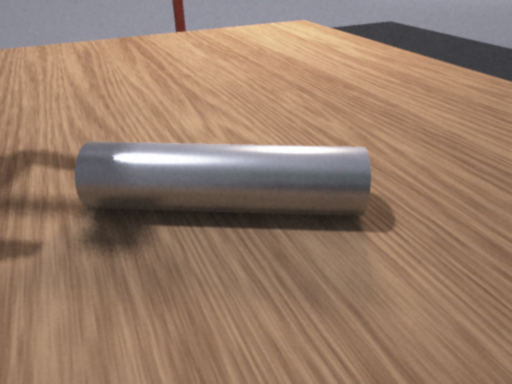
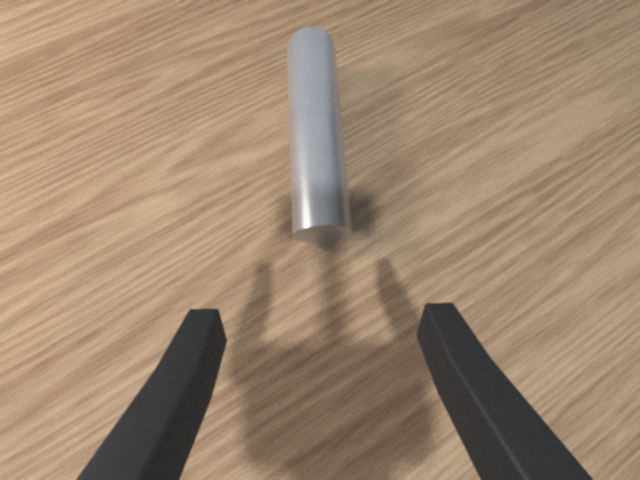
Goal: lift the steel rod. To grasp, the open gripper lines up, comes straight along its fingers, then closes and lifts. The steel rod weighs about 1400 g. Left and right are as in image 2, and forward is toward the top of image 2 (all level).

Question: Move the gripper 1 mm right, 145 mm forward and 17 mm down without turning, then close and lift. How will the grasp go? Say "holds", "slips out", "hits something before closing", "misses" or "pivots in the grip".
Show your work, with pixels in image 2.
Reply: Open fingertips: [260, 33] and [383, 33]
Their height above the table: 84 mm
Way in: clear.
Between the pads: nothing. They close 52 mm to the side of it.
Answer: misses
